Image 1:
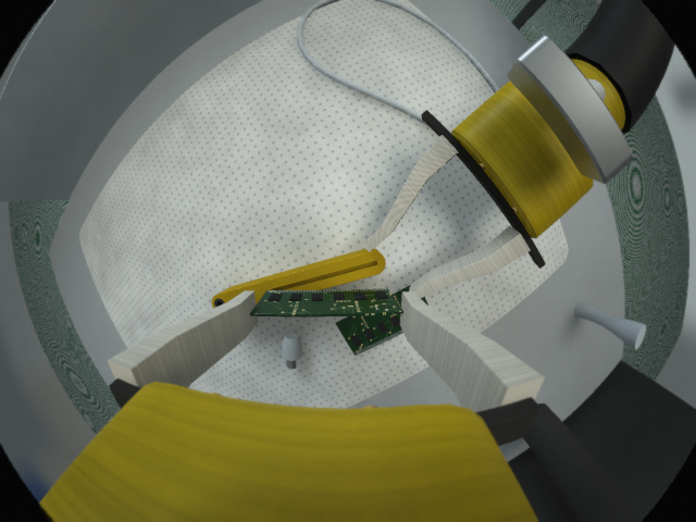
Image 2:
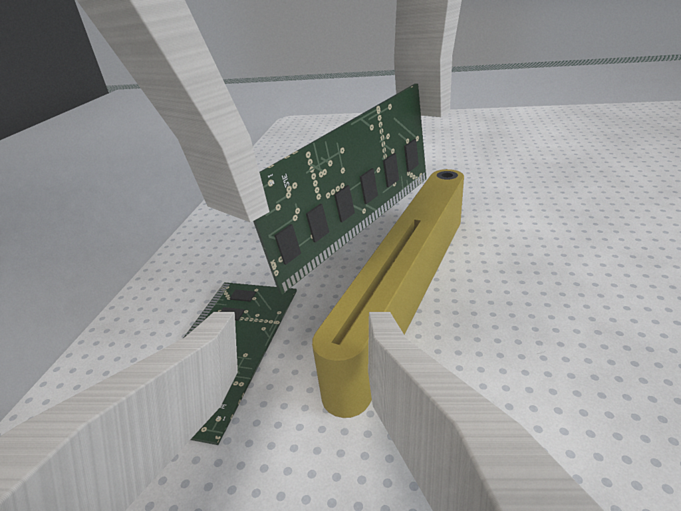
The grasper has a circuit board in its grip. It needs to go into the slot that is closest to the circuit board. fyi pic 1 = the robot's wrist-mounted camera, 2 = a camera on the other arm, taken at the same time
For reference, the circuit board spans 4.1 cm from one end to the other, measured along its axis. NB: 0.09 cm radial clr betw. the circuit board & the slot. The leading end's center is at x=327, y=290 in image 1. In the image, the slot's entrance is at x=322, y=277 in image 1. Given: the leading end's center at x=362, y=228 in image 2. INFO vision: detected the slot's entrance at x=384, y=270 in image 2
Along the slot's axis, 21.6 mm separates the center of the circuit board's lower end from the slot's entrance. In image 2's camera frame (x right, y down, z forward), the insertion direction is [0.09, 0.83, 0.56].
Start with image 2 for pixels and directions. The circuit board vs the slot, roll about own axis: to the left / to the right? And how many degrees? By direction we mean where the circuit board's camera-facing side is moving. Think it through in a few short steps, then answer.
Across its leading end, its midline runs from x=285, y=290 to x=422, y=181
Matched to the slot, that would run from x=311, y=299 to x=399, y=178
So it's rolled about 16° to the left
Final answer: Left, 16 deg
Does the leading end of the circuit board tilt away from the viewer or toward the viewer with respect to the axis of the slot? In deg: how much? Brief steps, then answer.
Leading end at x=362, y=228
30 mm back along its center line: x=349, y=156
If it were straight, that would be at x=358, y=155
The difference has a component of 0.7 px toward the viewer
At about 1.06 px/mm, that's 0.7 / 1.06 = 0.7 mm
Its back end leans asin(0.7 / 30) = 1° that way, so its leading end points away from the viewer
Final answer: Away, 1 deg
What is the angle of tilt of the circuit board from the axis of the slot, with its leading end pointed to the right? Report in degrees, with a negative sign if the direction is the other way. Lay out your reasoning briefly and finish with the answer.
Leading end at x=362, y=228
30 mm back along its center line: x=349, y=156
If it were straight, that would be at x=358, y=155
The difference has a component of 9.0 px to the left
At about 2.86 px/mm, that's 9.0 / 2.86 = 3.1 mm
Its back end leans asin(3.1 / 30) = 6° that way, so its leading end points to the right
Final answer: 6
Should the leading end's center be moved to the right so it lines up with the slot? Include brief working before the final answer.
Leading end at x=362, y=228, slot at x=384, y=270
Gap along the axis ≈ 21.6 mm
Pushed straight in, it lands at x=365, y=273
Its miss has a component of 18.2 px to the left
Scale that way ≈ 2.41 px/mm
Offset = 18.2 / 2.41 = 7.6 mm
Final answer: Yes
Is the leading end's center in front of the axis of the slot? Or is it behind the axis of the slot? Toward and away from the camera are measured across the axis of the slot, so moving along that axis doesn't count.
In front
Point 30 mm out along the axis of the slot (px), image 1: x=317, y=287
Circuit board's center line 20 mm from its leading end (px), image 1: x=326, y=301
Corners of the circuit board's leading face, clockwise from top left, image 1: x=269, y=290, x=384, y=288, x=384, y=290, x=269, y=292
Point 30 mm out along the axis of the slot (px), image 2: x=381, y=206
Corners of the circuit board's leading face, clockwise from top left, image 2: x=283, y=289, x=420, y=181, x=424, y=181, x=286, y=291
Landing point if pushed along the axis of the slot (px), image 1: x=329, y=283
